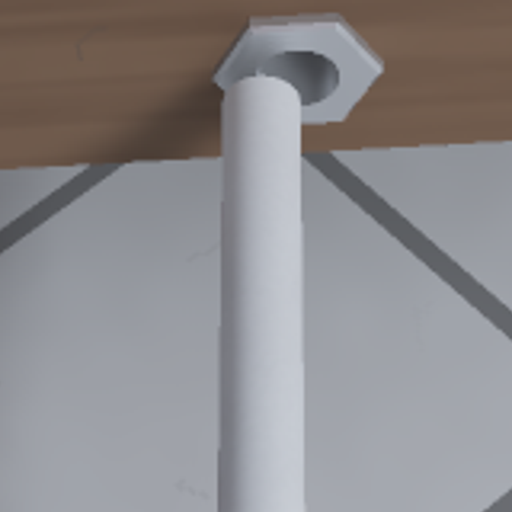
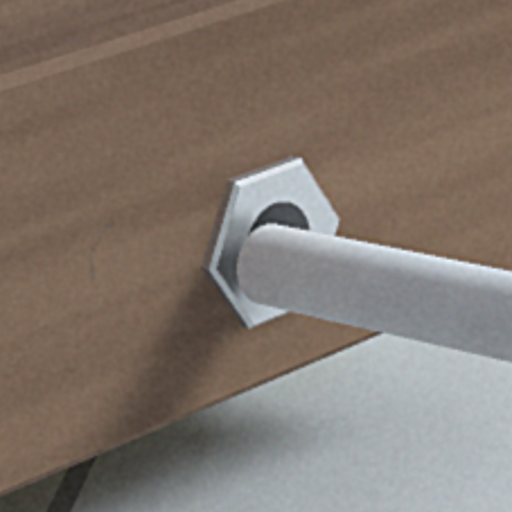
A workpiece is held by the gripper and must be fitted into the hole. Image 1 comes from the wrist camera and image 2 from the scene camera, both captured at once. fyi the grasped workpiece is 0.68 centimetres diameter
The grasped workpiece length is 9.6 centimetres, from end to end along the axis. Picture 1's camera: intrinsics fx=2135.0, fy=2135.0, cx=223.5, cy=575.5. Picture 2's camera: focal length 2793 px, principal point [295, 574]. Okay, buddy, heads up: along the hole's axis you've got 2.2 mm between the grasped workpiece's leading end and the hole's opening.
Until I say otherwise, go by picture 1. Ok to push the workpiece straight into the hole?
Not yet. Swing the workpiece's back end 3.0° to the far side, pivoting on its tip. Shift the workpiece 0.0032 m right and 0.0005 m to the near side. Then push it straight in.
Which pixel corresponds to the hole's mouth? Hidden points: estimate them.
[297, 78]
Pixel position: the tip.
[261, 103]
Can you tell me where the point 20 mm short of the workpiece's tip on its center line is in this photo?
[261, 283]
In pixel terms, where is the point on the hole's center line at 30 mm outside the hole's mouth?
[305, 365]
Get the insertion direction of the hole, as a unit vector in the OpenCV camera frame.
[-0.01, -0.89, 0.46]
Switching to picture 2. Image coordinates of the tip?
[267, 264]
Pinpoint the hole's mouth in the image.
[278, 244]
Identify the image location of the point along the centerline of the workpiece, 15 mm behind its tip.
[389, 290]
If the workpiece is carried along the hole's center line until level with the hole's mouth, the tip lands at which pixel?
[250, 259]
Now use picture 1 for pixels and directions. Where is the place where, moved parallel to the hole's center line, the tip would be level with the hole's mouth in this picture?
[261, 83]
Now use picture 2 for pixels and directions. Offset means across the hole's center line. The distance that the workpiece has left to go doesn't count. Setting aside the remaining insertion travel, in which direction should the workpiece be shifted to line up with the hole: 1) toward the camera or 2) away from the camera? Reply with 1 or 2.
2
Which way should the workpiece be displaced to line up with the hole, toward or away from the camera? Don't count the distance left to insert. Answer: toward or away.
away
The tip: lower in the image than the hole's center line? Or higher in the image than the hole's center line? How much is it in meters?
Lower, 0.0019 m
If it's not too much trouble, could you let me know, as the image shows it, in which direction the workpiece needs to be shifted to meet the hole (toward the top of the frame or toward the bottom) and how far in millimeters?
Toward the top of the frame, 1.9 mm
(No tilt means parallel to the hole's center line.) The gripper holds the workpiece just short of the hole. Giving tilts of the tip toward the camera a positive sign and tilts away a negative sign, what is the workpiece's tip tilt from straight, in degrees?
-2.0°
